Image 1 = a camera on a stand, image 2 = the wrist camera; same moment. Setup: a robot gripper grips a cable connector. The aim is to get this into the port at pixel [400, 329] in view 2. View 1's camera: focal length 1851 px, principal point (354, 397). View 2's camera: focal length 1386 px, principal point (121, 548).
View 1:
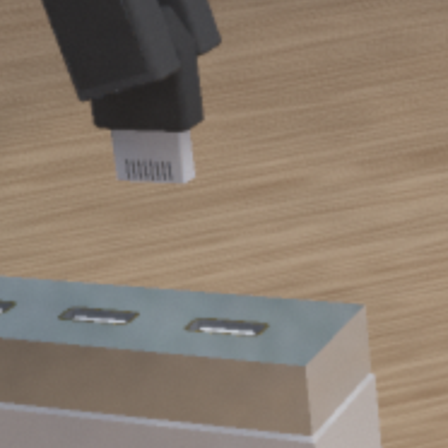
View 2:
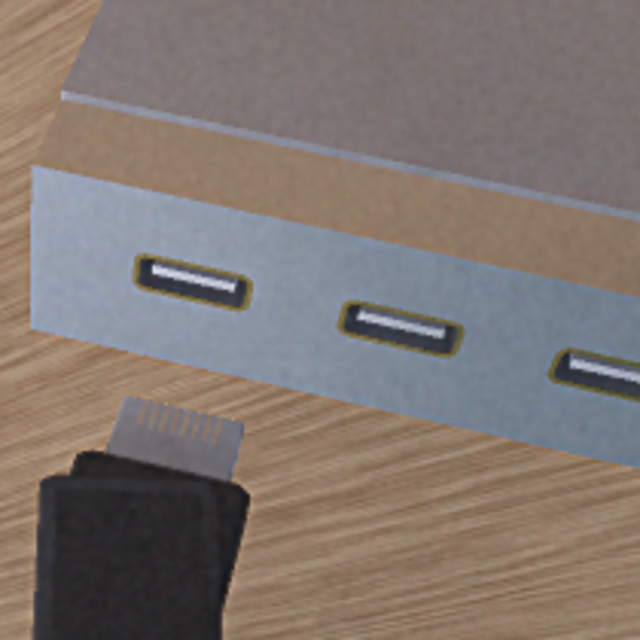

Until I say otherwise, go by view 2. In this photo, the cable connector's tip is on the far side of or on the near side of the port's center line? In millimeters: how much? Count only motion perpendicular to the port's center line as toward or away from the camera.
near side, 9.2 mm
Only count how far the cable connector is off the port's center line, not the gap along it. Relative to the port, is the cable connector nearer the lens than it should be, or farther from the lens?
Nearer
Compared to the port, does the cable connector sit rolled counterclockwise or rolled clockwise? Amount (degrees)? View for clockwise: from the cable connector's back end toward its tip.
counterclockwise, 0.6°
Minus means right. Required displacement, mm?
-21.7 mm
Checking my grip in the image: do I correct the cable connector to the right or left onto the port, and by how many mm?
Right, 21.7 mm
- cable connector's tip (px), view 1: (156, 178)
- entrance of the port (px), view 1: (98, 315)
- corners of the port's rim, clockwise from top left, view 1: (59, 318), (72, 308), (137, 313), (125, 323)
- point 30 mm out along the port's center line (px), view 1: (74, 162)
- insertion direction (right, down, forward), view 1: [0.08, 0.90, 0.42]
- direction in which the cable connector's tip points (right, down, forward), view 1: [0.08, 0.90, 0.42]
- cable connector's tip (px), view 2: (182, 420)
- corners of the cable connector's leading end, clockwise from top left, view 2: (123, 393), (246, 421), (241, 447), (121, 419)
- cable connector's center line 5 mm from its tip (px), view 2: (172, 454)
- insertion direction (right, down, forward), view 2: [0.25, -0.78, 0.58]
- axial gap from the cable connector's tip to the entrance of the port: 31.2 mm
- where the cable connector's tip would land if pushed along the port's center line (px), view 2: (240, 234)
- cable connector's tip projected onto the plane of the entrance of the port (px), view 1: (178, 345)
